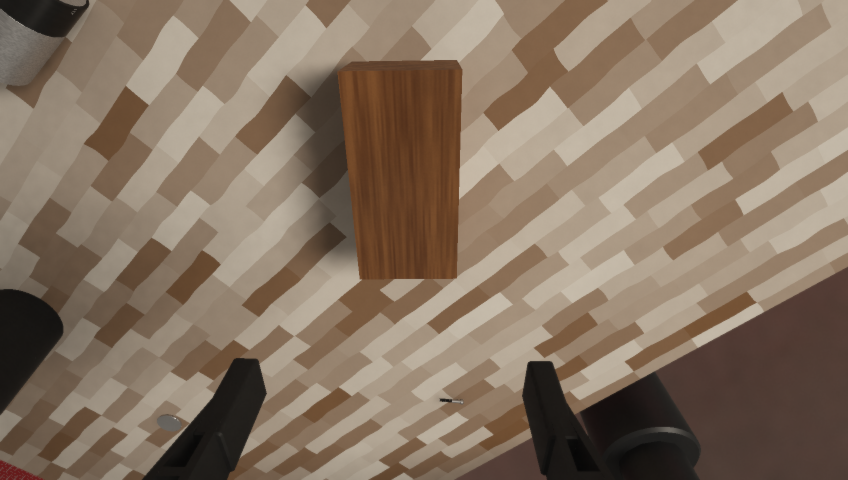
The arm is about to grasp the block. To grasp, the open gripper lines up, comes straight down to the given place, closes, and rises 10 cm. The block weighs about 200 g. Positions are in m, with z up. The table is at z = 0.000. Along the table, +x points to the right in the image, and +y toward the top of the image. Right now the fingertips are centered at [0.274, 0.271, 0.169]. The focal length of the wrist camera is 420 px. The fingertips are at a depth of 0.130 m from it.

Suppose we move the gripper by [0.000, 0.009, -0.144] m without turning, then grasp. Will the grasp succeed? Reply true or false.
true
